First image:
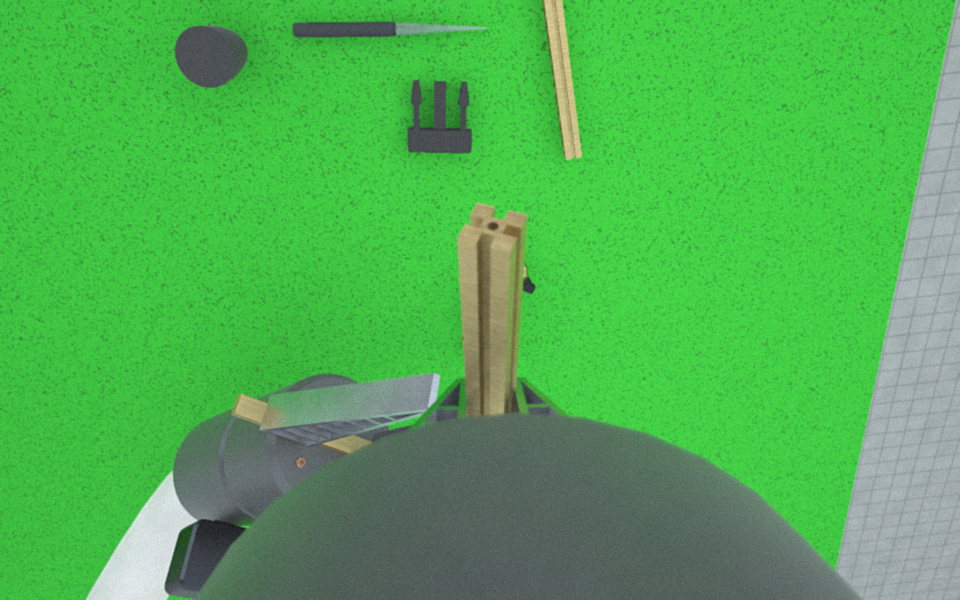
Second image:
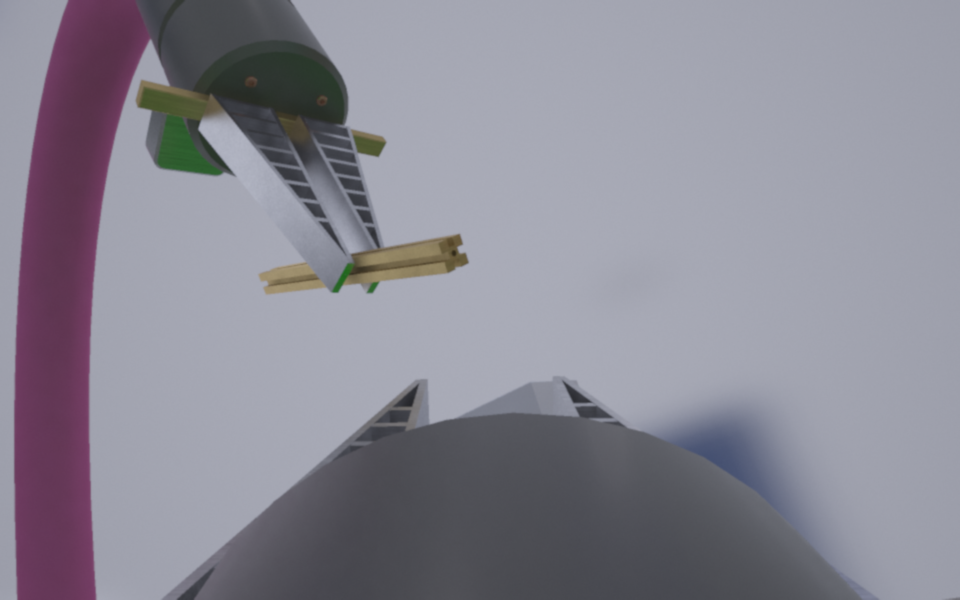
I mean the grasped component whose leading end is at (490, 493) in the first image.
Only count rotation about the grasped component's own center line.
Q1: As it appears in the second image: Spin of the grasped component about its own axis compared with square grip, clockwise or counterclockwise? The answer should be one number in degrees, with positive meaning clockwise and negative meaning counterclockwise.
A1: -22
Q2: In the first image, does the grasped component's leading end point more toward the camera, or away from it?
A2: away
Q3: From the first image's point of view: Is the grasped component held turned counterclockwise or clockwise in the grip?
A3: clockwise
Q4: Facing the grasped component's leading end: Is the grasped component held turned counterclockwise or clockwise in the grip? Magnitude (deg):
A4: counterclockwise, 22°
